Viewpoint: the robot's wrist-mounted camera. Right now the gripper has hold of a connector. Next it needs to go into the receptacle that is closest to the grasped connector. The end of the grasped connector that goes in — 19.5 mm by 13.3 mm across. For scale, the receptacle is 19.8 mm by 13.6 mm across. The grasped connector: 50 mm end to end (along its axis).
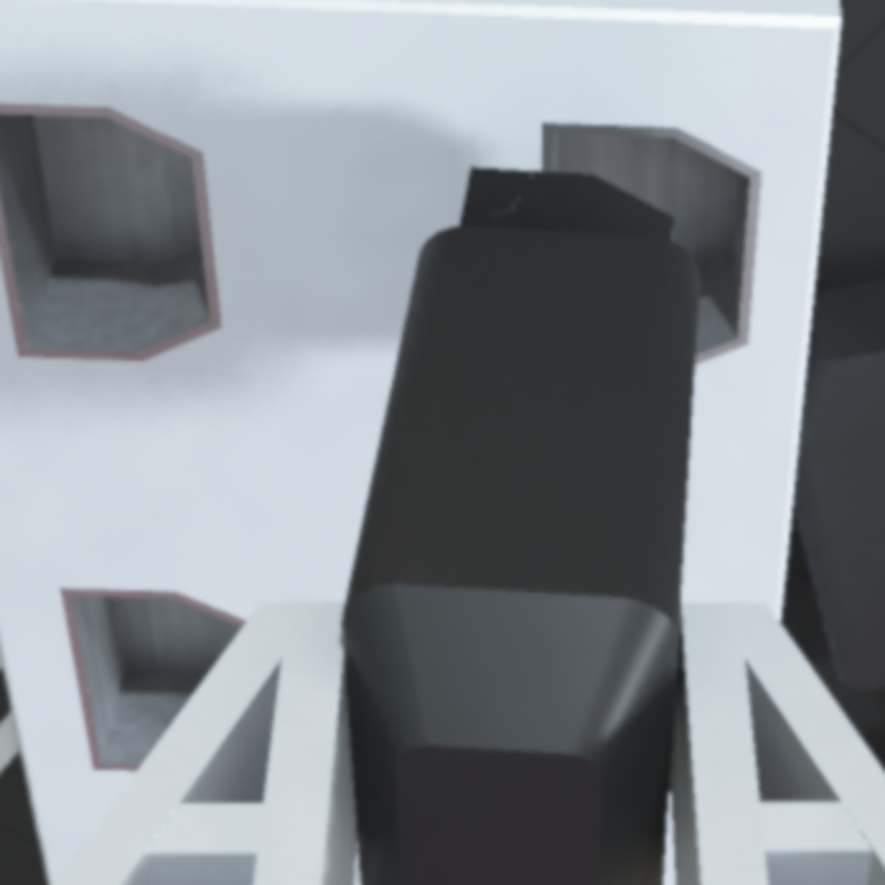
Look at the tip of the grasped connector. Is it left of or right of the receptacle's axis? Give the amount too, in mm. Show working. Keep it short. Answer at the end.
Tip at [571, 293], receptacle at [648, 256]
Gap along the axis ≈ 8.5 mm
Pushed straight in, it lands at [574, 222]
Its miss has a component of 74.3 px left
Scale that way ≈ 14.18 px/mm
Offset = 74.3 / 14.18 = 5.2 mm
So: left, 5.2 mm
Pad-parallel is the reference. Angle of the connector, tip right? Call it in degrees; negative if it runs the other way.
5
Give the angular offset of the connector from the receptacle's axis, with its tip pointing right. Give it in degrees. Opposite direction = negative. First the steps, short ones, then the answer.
Tip at [571, 293]
30 mm back along its center line: [532, 597]
If it were straight, that would be at [556, 597]
The difference has a component of 24.2 px left
At about 17.22 px/mm, that's 24.2 / 17.22 = 1.4 mm
Its back end leans asin(1.4 / 30) = 3° that way, so its tip points right
So: 3
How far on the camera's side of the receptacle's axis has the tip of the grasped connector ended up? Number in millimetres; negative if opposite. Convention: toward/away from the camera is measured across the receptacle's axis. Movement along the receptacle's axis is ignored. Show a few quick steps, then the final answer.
Tip at [571, 293], receptacle at [648, 256]
Gap along the axis ≈ 8.5 mm
Pushed straight in, it lands at [574, 222]
Its miss has a component of 31.8 px closer to the camera
Scale that way ≈ 11.81 px/mm
Offset = 31.8 / 11.81 = 2.7 mm
So: 2.7
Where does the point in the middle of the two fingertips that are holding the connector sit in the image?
[515, 695]
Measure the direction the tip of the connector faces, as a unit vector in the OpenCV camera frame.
[0.04, -0.68, 0.73]
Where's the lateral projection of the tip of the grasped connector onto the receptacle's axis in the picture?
[647, 328]
